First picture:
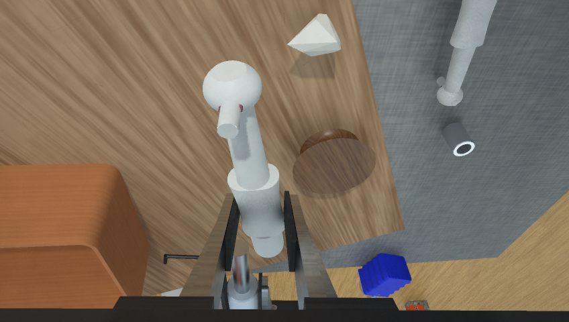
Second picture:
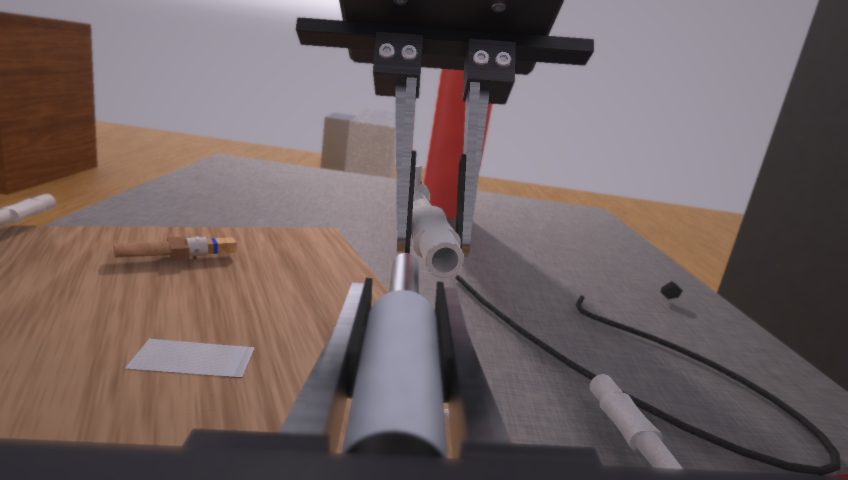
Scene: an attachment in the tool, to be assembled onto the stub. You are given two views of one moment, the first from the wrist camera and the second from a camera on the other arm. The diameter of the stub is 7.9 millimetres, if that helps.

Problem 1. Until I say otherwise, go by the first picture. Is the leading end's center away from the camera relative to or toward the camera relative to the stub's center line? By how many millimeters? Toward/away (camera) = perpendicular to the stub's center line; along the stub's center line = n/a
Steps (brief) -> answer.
The first picture: leading end at [268, 244], stub at [239, 247]
The second picture: leading end at [445, 260], stub at [405, 265]
Let g be the gap along the axis, d the offset away from the first picture's camera, and s the offset to the right in the first picture
s ≈ 11.9 mm
In the first picture it looks 0.0 mm out along the axis: 0.49 g + 0.87 d - 0.07 s = 0.0
In the second picture it looks 2.3 mm out along the axis: 0.35 g - 0.94 d - 0.07 s = 2.3
Solving: g = 4.6 mm, d = -1.6 mm
Answer: 1.6 mm toward
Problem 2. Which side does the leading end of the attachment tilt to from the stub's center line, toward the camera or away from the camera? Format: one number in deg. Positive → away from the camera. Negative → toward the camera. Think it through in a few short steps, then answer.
If it were straight, the attachment would be seen about 30° from end-on
It's seen about 29° from end-on
Its back end leans 30 - 29 = 1° toward the camera, so its leading end points away from the camera
Answer: 1
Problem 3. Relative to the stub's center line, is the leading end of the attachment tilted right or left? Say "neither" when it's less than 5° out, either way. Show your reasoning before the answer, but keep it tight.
Leading end at [268, 244]
50 mm back along its center line: [249, 161]
If it were straight, that would be at [271, 157]
The difference has a component of 22.3 px left
At about 3.42 px/mm, that's 22.3 / 3.42 = 6.5 mm
Its back end leans asin(6.5 / 50) = 7° that way, so its leading end points right
Answer: Right
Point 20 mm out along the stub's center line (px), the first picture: [236, 220]
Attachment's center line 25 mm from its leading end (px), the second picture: [432, 234]
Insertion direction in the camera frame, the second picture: [0.01, 0.30, -0.95]
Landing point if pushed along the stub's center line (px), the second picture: [445, 265]
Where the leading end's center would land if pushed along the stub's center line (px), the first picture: [268, 249]
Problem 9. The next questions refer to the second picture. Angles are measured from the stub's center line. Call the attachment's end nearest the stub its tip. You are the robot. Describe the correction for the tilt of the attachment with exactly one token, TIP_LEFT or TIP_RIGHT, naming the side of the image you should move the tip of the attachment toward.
TIP_LEFT
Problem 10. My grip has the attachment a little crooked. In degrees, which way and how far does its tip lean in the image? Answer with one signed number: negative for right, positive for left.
-7°
